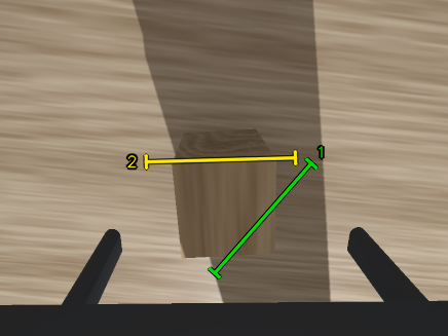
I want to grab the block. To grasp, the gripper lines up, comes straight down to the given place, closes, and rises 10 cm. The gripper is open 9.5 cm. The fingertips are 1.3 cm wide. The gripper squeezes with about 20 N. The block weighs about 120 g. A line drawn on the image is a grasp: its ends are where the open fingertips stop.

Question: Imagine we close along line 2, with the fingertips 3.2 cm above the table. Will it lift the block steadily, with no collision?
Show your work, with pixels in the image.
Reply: Open fingertips: (146, 161) and (295, 157)
Way in: clear.
The fingers overlap it by 3.9 cm from their tips.
Width at the pads: 5.2 cm
Once gripped, the pads press on it head-on.
Weight: about 120 g
Center of mass: (223, 185), 1.6 cm horizontally from the middle of where it's gripped
The pads can hold that.
Answer: Yes.
